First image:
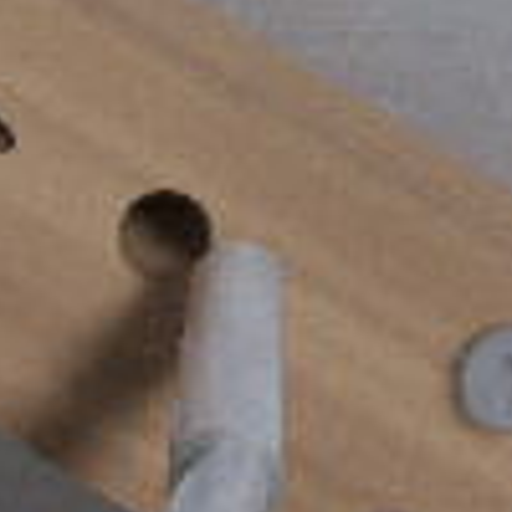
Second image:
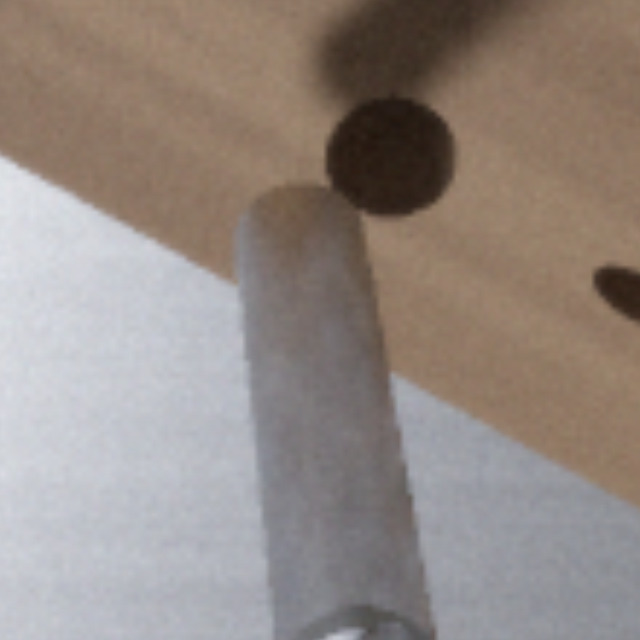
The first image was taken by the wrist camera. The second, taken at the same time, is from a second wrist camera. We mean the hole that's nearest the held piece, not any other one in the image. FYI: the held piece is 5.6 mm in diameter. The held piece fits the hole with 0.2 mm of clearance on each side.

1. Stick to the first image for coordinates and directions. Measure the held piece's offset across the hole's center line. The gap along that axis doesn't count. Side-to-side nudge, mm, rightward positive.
-4.5 mm
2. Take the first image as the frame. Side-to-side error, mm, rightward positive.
4.5 mm
